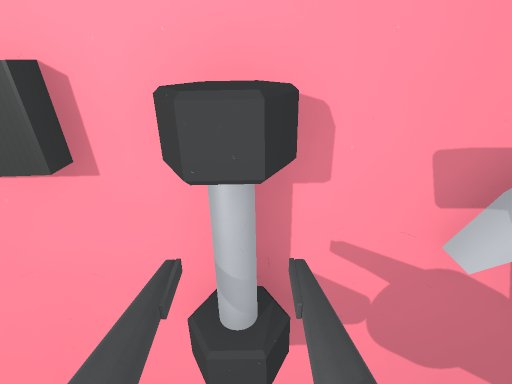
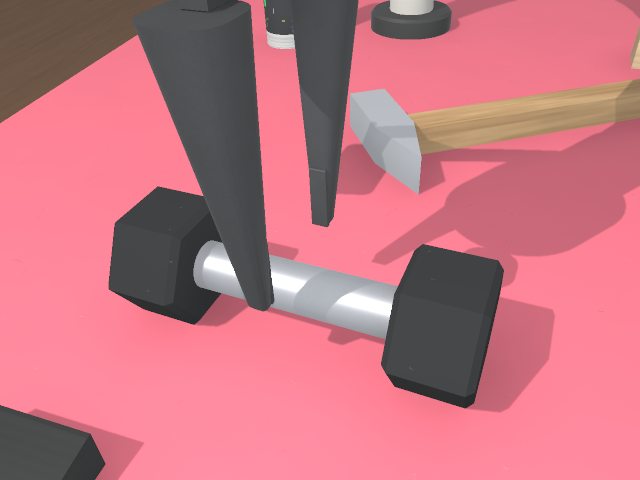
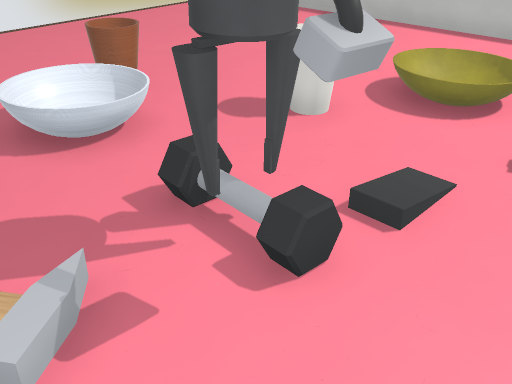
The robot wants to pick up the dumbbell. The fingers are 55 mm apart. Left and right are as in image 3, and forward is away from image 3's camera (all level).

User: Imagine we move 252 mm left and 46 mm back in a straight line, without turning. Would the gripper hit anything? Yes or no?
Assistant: No
